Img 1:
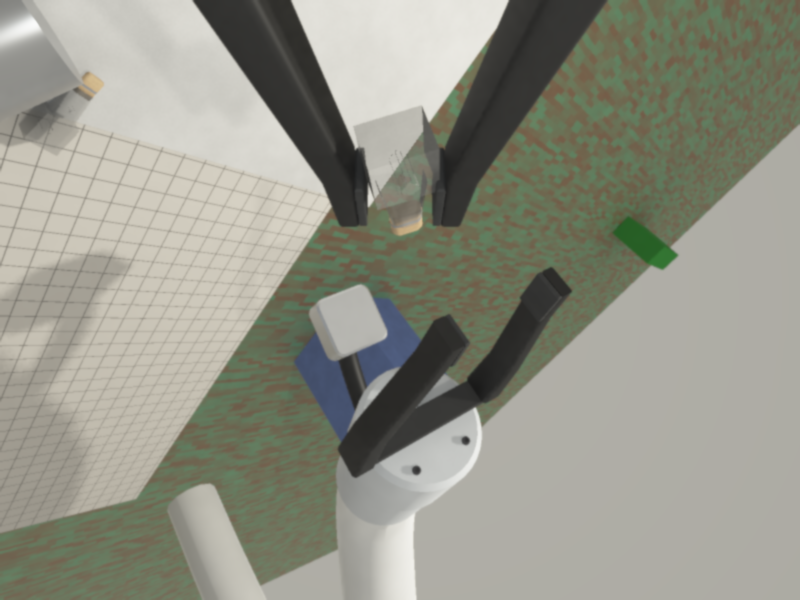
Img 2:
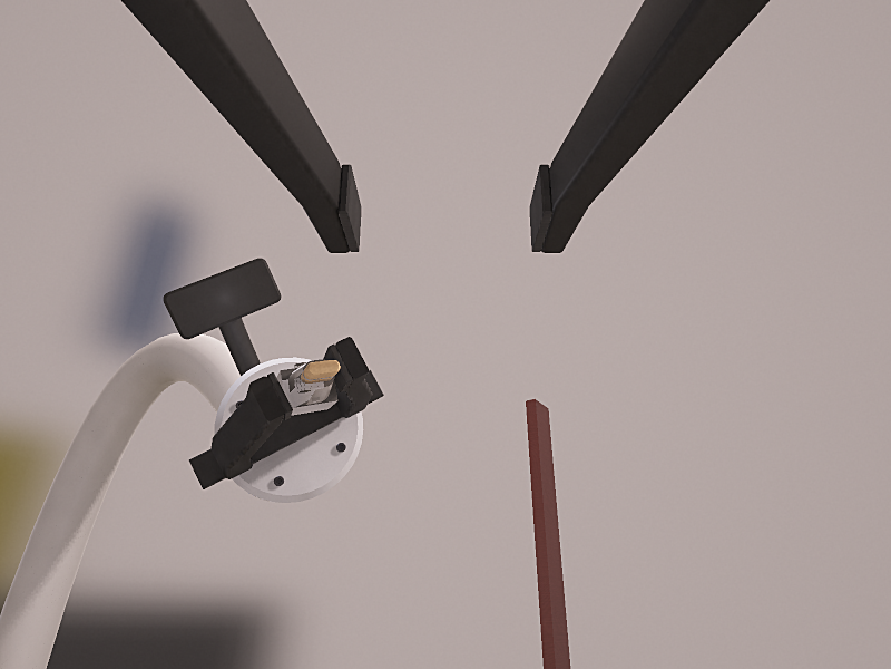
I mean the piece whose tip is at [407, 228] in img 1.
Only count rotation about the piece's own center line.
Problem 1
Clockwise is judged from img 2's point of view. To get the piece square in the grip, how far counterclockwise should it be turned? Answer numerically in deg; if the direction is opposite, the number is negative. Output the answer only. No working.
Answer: 17

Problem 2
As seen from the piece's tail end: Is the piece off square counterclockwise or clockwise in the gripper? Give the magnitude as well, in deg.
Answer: 17° counterclockwise

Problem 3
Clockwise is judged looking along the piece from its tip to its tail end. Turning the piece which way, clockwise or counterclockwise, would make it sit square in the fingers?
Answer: counterclockwise
